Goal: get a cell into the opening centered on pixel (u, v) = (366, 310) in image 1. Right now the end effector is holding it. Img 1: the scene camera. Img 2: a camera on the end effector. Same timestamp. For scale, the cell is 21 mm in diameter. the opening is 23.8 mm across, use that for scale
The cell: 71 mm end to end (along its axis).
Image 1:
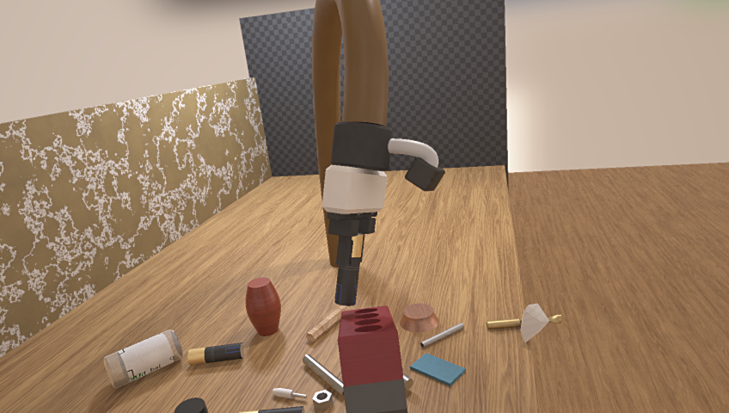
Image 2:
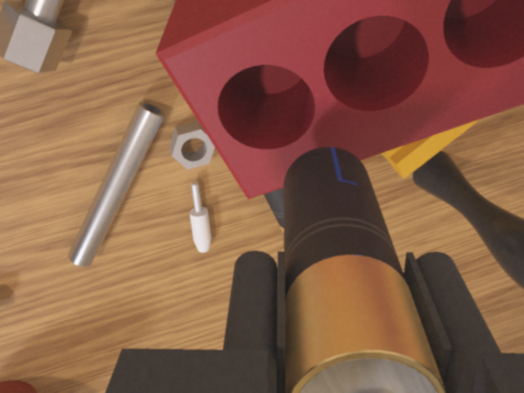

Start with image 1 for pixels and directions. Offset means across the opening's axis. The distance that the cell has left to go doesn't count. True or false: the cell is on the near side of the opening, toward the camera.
True

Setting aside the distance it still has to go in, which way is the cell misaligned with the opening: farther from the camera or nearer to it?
Nearer

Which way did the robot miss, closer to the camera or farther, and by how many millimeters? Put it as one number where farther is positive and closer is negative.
-6.8 mm

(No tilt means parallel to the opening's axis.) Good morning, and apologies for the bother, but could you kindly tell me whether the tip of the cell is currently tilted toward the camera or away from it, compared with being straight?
Away

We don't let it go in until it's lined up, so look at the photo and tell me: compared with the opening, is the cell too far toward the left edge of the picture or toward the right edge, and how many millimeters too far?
Toward the left edge, 19.8 mm

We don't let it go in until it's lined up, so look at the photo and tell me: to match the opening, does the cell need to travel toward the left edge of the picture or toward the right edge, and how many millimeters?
Toward the right edge, 19.8 mm

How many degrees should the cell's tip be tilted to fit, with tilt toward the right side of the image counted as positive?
13°

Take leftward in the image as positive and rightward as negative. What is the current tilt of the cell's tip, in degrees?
13°

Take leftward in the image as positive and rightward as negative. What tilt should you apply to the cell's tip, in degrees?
-13°
